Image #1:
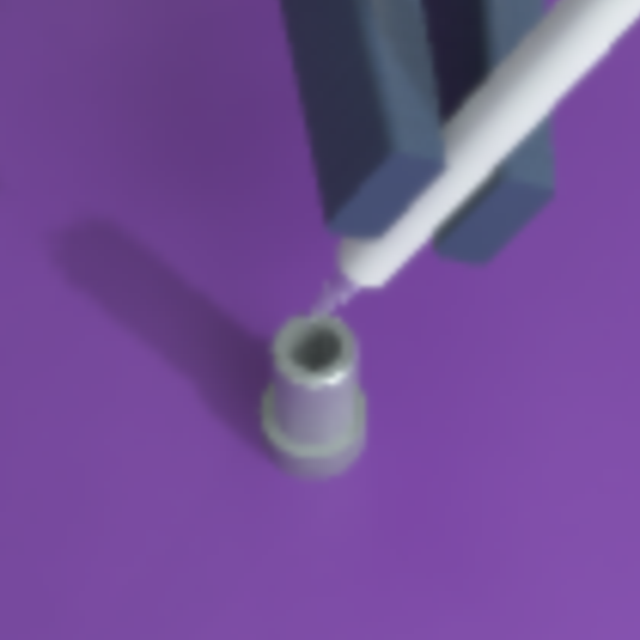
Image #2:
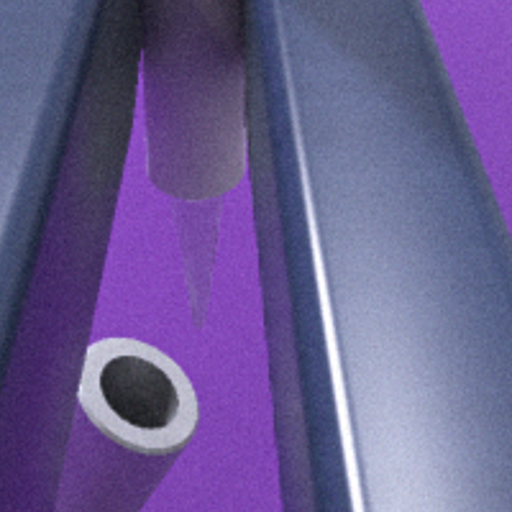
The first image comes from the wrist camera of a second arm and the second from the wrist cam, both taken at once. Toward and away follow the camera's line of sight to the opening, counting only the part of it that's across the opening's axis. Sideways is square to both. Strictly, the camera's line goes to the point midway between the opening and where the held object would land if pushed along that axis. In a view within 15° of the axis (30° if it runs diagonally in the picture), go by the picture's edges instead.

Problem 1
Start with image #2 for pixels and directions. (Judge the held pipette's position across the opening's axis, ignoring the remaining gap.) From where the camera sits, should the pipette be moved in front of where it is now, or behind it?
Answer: in front

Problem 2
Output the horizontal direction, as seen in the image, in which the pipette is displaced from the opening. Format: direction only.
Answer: right

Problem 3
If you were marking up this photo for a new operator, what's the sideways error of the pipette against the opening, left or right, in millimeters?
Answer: Right, 1 mm

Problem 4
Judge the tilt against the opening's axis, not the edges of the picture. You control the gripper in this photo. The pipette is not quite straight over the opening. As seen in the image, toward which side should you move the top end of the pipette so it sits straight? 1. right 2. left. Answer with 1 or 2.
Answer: 1
